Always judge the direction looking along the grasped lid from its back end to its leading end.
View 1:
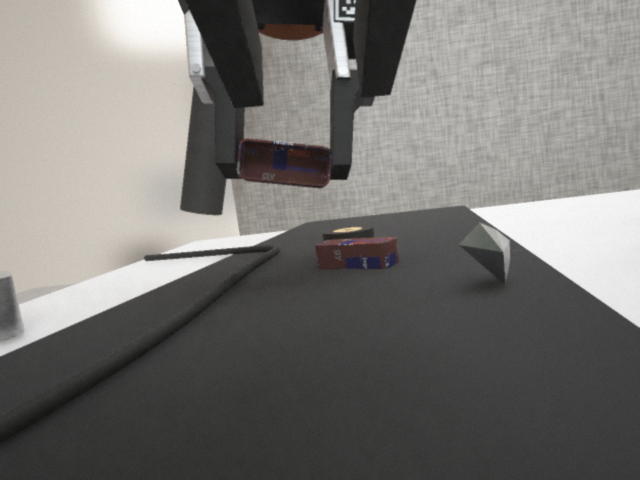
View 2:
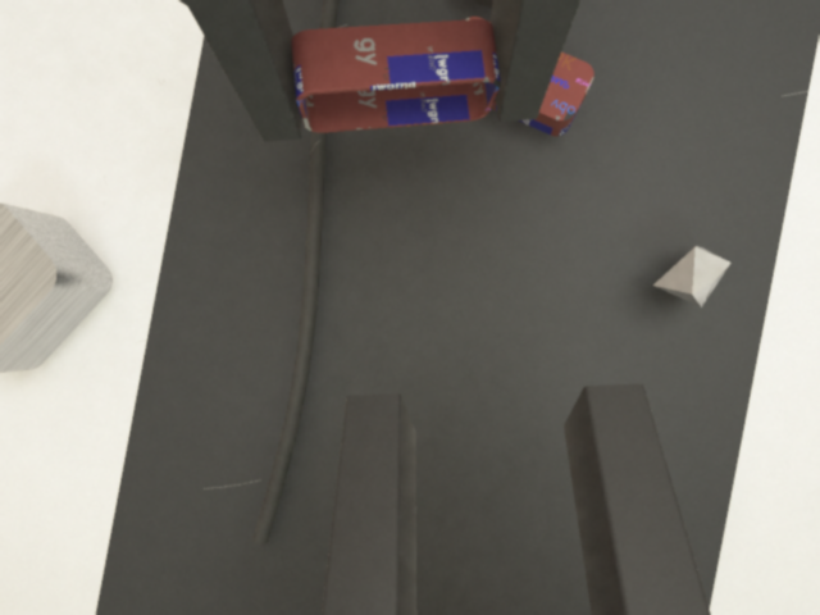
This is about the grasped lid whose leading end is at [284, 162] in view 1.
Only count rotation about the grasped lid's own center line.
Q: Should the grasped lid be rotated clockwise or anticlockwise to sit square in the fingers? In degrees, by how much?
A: clockwise, 5 degrees
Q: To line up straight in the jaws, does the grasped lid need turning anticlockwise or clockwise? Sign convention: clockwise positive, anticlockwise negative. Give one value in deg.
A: 5
